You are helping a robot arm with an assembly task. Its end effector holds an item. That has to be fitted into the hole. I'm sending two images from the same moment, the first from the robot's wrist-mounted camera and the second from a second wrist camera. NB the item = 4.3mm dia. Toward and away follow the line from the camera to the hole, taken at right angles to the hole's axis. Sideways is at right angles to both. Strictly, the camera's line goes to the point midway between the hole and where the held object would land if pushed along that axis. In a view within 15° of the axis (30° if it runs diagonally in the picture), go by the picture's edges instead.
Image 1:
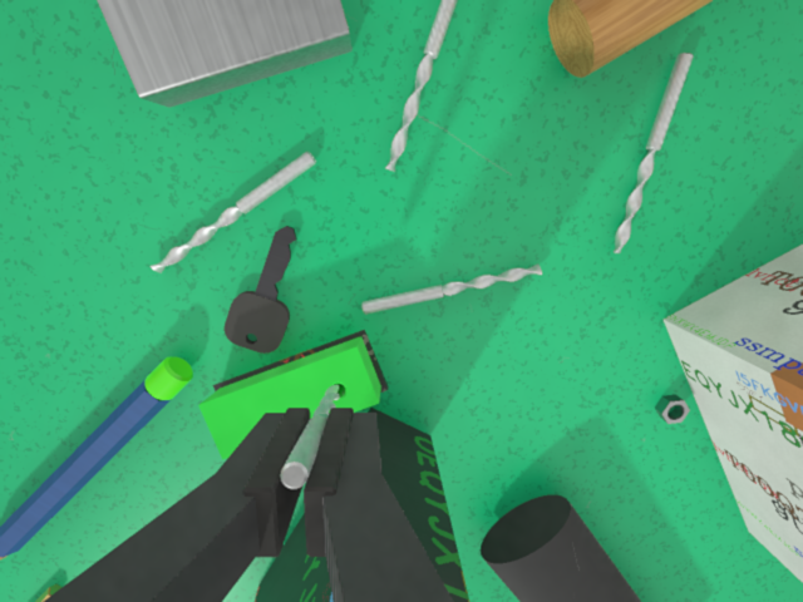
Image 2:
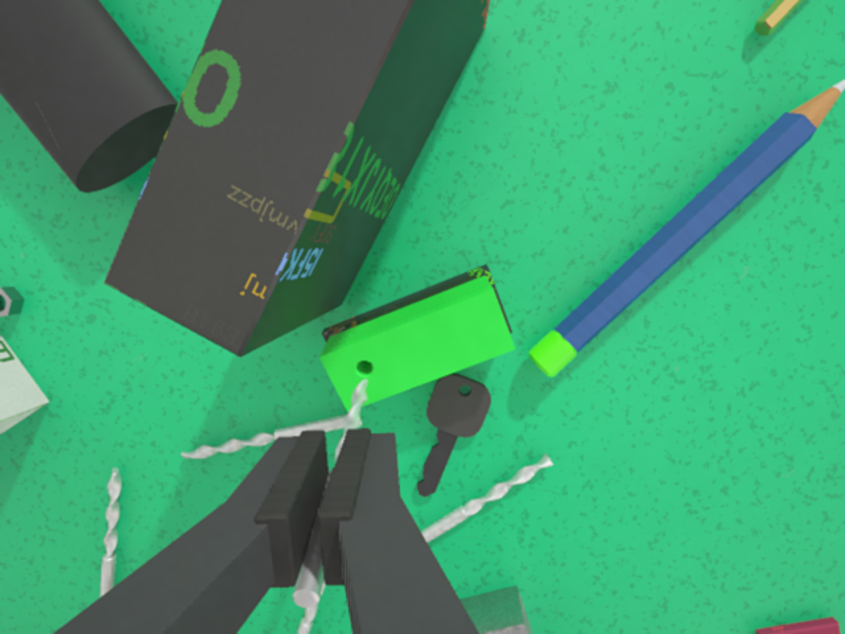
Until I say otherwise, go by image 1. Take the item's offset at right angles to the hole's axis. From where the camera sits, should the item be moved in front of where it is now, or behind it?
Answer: behind
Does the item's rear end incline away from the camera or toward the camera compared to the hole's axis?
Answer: toward
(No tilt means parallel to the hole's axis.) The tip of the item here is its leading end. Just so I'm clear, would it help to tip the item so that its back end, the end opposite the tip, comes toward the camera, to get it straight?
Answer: No
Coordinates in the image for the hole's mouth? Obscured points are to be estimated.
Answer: x=338, y=390
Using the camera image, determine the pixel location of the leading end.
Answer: x=334, y=391
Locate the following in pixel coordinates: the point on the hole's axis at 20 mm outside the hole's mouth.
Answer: x=327, y=414
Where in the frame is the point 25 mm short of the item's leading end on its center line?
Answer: x=323, y=413
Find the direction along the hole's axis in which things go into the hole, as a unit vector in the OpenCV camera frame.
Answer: [-0.01, -0.12, 0.99]
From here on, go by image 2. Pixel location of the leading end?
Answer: x=363, y=384
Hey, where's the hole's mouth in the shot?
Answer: x=364, y=368
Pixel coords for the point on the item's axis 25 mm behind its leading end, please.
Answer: x=347, y=443
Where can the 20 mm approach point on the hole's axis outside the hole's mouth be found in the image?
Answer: x=355, y=401
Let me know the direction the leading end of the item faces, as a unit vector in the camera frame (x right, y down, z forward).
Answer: [0.03, -0.42, 0.91]
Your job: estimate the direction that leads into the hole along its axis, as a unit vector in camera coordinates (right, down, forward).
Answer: [-0.01, -0.32, 0.95]
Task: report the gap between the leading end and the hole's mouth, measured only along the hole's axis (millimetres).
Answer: 6.4
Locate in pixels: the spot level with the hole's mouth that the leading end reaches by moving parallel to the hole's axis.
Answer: x=365, y=375
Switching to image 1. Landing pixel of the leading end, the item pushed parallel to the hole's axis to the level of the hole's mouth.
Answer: x=337, y=384
